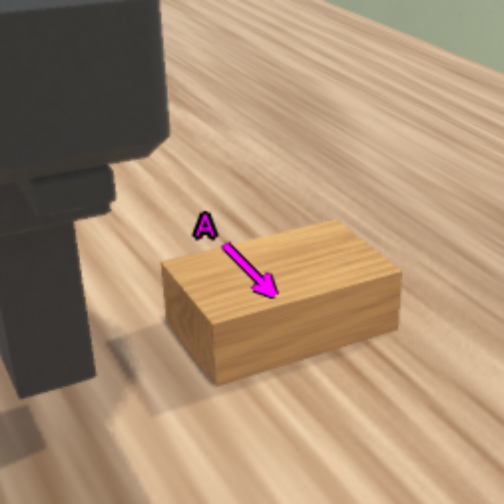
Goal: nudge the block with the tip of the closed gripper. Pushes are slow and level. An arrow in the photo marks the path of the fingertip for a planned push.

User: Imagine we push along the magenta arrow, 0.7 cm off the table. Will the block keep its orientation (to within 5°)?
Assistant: Yes.
